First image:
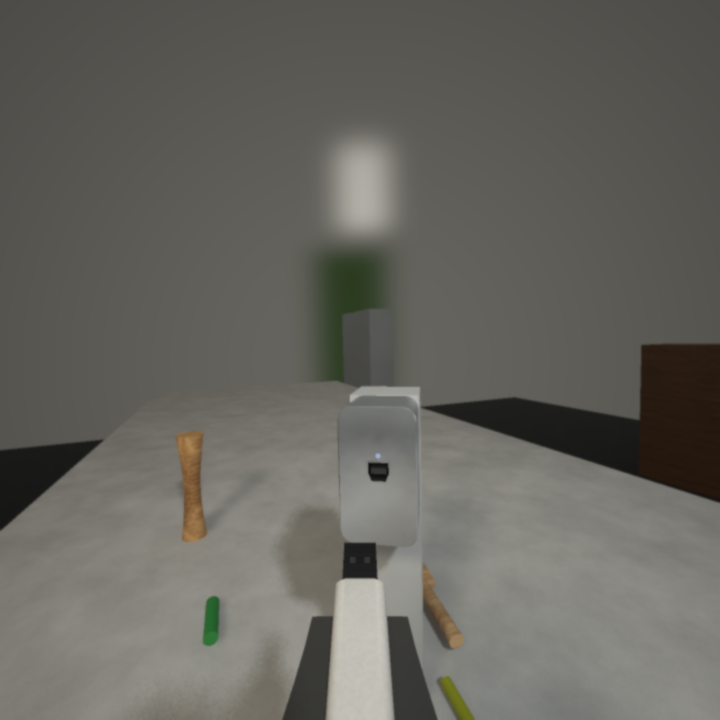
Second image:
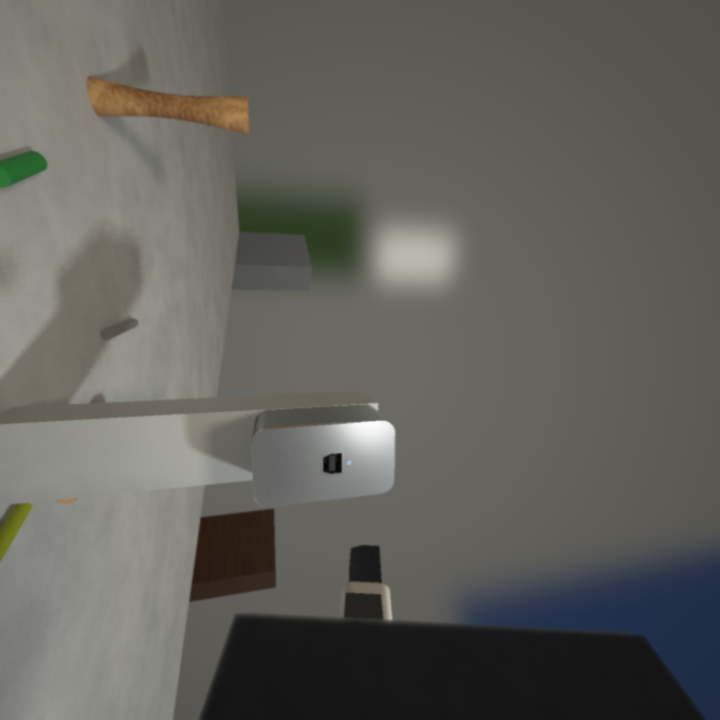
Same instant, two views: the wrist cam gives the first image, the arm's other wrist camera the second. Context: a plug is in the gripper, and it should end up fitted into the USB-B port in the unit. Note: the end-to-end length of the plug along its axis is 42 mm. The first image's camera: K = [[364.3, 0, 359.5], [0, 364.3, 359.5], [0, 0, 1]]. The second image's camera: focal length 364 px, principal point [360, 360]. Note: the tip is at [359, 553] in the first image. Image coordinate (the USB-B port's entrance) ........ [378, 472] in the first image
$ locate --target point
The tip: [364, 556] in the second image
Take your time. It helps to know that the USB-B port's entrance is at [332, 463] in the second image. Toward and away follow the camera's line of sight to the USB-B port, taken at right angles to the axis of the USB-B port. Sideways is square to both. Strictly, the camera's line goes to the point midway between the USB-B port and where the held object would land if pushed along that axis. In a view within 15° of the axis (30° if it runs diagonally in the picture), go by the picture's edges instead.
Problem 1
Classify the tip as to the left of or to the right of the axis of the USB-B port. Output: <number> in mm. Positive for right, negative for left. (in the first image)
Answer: 3
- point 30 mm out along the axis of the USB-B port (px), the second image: [347, 500]
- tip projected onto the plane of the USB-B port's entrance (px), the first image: [384, 474]
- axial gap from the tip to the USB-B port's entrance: 55 mm
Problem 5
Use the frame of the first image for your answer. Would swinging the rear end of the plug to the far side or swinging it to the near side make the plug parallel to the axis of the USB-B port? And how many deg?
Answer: near side, 9.8°
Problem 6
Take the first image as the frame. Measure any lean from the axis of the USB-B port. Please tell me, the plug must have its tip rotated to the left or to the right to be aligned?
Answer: To the right.
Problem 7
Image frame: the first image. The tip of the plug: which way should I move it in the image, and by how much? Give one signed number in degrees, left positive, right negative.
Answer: -13.8°
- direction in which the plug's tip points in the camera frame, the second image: [0.00, -0.29, 0.96]
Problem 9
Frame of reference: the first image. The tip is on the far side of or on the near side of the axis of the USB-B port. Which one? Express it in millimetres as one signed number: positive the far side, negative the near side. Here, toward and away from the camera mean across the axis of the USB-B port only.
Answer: 0
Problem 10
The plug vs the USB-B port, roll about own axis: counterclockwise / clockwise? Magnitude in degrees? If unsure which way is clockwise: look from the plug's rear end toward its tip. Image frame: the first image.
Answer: clockwise, 2.6°
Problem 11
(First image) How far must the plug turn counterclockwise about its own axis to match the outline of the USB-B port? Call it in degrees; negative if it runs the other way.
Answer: 2.6
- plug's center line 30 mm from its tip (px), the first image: [359, 687]
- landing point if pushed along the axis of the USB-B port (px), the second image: [330, 469]
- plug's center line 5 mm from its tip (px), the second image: [364, 573]
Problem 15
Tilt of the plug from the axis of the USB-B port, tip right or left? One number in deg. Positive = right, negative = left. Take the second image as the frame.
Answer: 16.2
